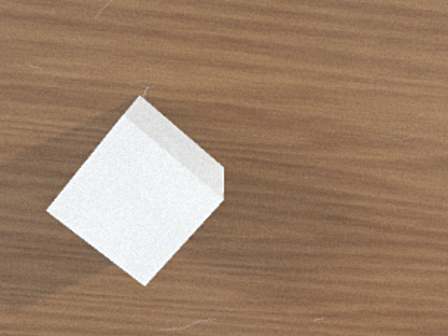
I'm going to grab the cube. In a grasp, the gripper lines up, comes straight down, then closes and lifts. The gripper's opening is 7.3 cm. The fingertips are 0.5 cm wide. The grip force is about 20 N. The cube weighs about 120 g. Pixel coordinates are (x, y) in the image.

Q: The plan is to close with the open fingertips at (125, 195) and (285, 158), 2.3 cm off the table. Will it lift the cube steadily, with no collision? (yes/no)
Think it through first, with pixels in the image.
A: Way in: a finger hits the cube at (103, 225).
Answer: no
